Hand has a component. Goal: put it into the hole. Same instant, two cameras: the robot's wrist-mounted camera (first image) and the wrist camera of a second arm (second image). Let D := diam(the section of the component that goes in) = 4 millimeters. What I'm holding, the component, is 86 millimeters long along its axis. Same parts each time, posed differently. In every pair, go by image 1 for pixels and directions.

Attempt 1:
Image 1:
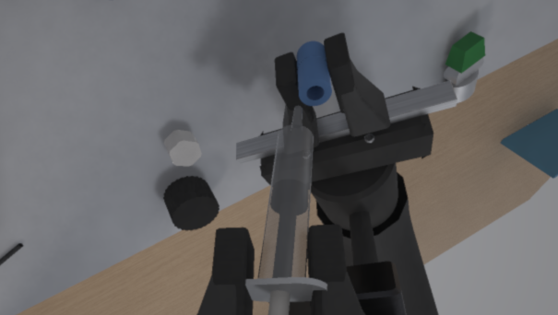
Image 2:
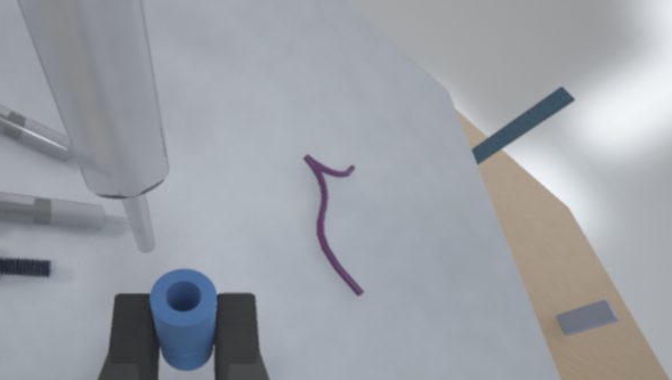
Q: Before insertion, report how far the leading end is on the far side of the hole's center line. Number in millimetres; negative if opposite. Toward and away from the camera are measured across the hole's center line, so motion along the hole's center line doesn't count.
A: -2.5
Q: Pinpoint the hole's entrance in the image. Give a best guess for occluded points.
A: (315, 93)
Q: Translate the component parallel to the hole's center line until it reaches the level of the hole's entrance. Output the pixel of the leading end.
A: (297, 90)
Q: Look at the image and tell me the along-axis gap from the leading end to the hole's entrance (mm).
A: 10.4 mm

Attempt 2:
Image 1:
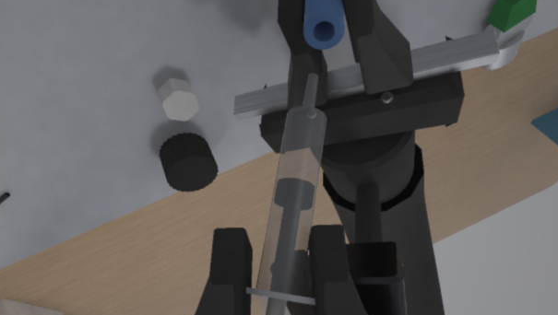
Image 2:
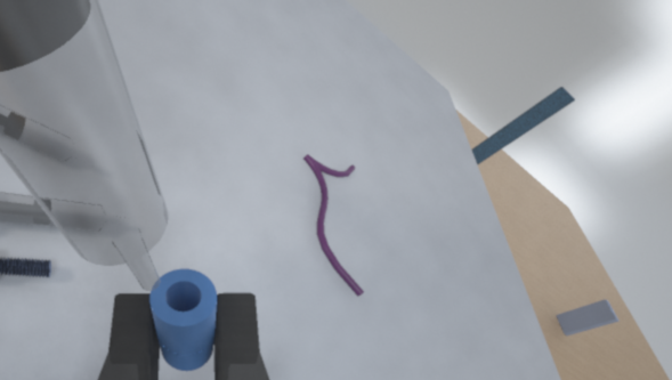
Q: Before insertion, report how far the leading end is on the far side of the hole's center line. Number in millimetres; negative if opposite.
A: 6.2
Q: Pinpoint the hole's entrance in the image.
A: (324, 31)
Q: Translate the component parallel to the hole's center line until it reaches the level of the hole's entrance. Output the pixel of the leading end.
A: (314, 49)
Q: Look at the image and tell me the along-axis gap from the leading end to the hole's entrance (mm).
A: 12.7 mm

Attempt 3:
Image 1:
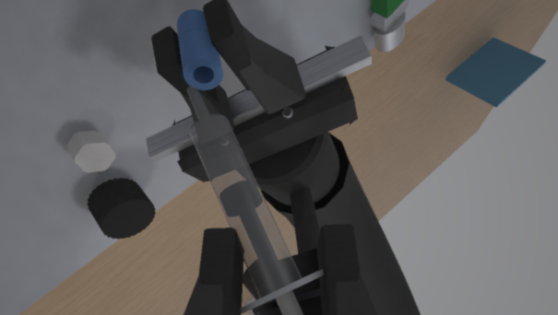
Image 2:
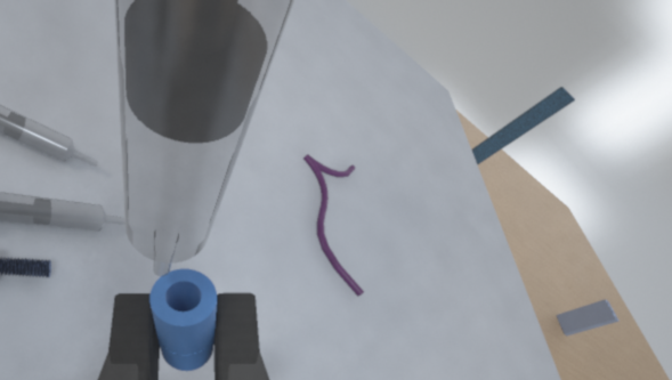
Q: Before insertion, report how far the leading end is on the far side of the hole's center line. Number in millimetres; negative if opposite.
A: -0.1
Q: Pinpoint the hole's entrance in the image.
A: (203, 75)
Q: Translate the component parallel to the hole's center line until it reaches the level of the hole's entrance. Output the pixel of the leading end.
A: (189, 75)
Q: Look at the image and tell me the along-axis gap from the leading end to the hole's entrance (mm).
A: 6.0 mm

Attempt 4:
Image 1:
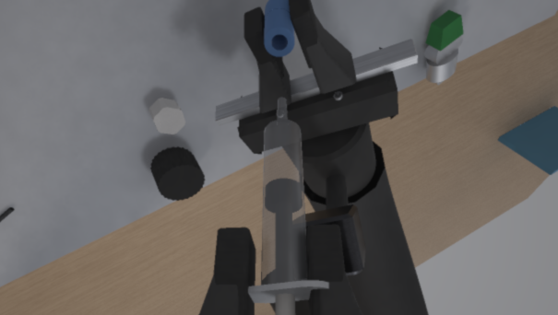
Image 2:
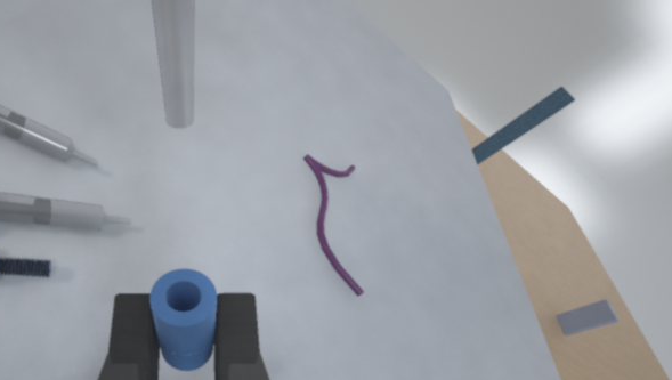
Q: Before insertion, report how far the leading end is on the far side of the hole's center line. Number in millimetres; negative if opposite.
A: -1.4
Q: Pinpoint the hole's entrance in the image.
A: (279, 42)
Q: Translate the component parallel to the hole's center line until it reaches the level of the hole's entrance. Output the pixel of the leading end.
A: (280, 39)
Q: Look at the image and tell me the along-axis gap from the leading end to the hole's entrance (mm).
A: 37.1 mm
